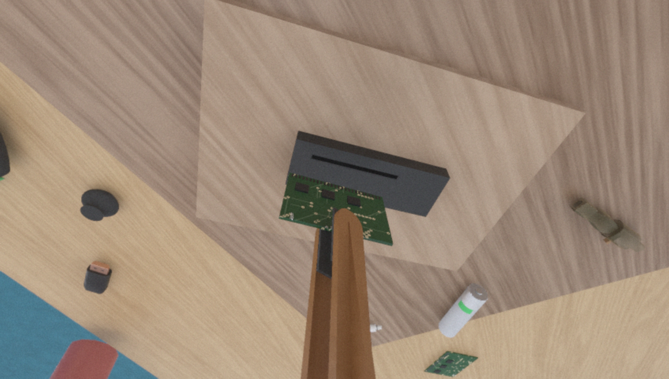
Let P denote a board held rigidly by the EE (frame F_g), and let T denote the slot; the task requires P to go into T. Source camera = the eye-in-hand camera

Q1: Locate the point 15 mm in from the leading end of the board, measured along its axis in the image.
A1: [336, 200]

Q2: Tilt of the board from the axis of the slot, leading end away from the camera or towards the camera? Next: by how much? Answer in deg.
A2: 8° away

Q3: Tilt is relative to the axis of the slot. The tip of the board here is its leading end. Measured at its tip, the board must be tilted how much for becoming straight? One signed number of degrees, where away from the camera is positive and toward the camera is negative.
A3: -8°

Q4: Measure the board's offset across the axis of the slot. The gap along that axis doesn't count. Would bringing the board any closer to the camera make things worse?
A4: Yes

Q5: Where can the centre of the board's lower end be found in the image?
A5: [336, 185]

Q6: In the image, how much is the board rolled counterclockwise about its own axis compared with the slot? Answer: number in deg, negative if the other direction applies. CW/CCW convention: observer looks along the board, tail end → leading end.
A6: -1

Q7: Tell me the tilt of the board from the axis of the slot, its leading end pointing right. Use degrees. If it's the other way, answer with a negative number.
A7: -2

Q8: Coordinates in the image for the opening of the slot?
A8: [355, 168]

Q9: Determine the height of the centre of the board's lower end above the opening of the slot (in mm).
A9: 22.8

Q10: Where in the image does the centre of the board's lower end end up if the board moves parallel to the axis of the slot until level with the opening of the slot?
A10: [337, 162]

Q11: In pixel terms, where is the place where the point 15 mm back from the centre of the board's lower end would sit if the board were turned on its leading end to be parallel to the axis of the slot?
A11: [336, 203]

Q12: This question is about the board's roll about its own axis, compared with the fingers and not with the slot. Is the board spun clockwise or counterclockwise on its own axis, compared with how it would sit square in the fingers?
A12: counterclockwise

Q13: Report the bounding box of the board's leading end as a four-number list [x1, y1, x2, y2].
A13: [290, 172, 381, 198]

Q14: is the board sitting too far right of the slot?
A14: no

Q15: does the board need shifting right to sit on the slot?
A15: yes
